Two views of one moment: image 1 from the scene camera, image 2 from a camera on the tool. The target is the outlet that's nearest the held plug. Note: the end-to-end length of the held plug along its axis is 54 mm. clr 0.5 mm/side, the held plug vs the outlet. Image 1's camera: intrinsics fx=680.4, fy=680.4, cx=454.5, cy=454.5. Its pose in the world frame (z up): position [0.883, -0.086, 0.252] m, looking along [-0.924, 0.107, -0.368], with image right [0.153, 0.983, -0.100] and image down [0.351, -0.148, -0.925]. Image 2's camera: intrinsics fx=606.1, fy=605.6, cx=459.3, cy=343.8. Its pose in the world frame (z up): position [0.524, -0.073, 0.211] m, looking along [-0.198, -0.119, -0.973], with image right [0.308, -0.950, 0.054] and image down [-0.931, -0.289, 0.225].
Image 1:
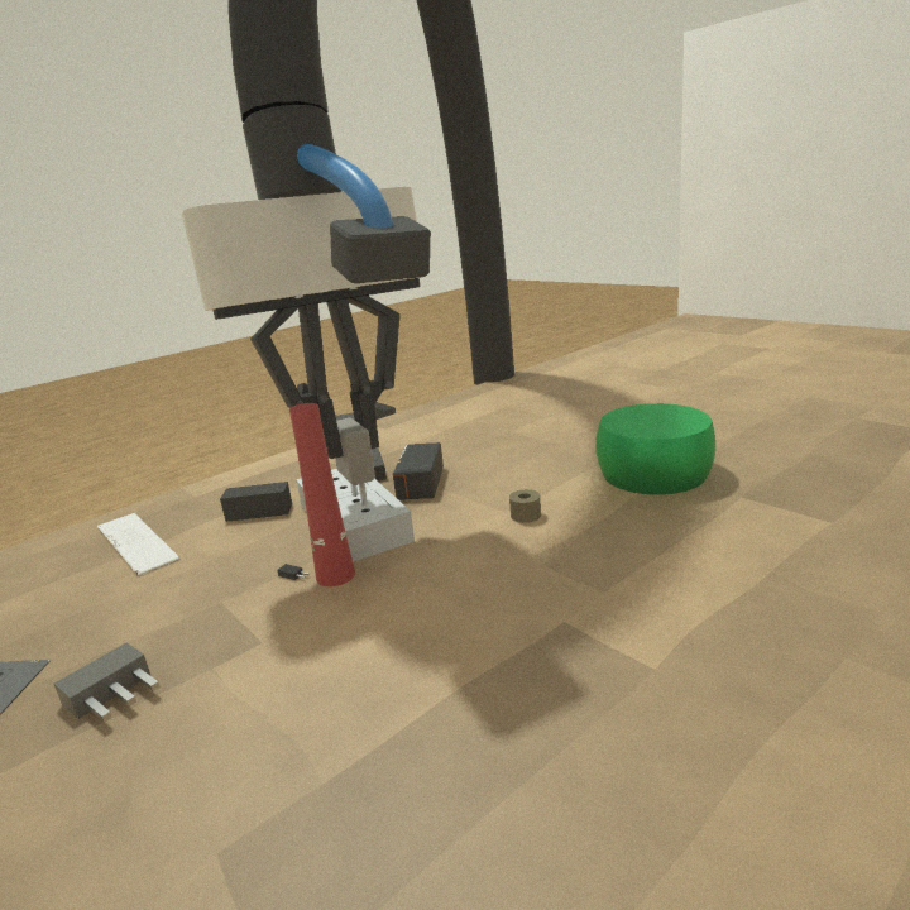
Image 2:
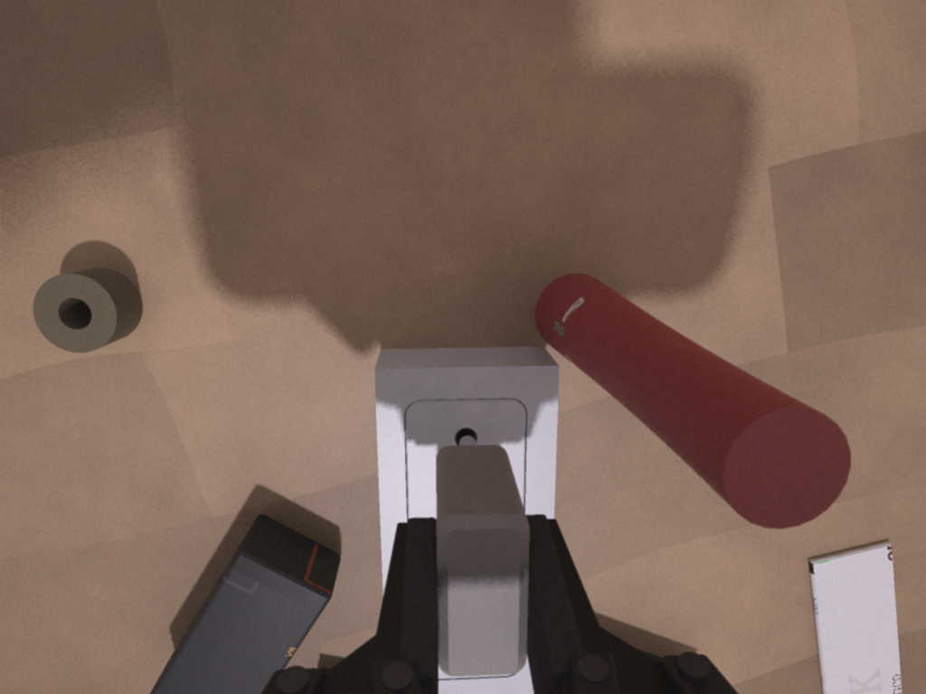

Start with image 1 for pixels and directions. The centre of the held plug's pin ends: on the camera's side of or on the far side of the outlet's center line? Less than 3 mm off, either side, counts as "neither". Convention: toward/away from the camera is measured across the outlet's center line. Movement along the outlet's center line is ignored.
neither
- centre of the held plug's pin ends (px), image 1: [360, 500]
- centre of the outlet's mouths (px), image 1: [360, 505]
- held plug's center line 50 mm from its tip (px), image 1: [349, 430]
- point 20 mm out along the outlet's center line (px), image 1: [356, 478]
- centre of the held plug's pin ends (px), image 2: [467, 475]
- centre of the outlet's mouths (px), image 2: [466, 470]
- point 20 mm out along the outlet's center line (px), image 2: [471, 505]
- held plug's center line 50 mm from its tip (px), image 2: [482, 591]
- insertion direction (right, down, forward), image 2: [-0.05, -0.22, 0.97]
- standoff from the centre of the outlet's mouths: 4.0 mm
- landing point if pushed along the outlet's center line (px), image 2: [466, 469]
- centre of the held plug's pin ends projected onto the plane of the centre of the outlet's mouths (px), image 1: [360, 505]
